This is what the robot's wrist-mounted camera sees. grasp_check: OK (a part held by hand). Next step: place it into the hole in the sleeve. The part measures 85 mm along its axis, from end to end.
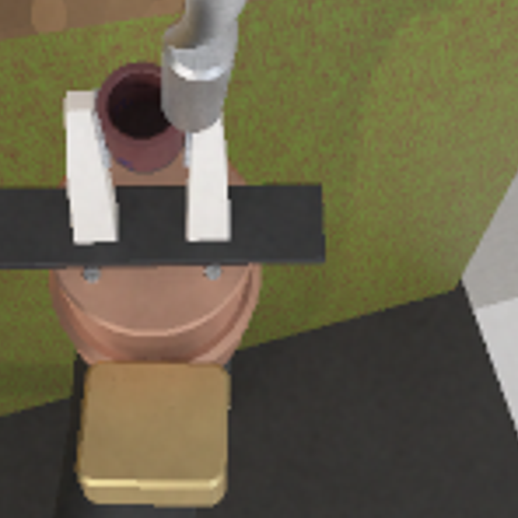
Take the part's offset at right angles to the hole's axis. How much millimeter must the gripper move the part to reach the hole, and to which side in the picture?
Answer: 9.5 mm to the left
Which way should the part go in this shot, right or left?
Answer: It should go left.
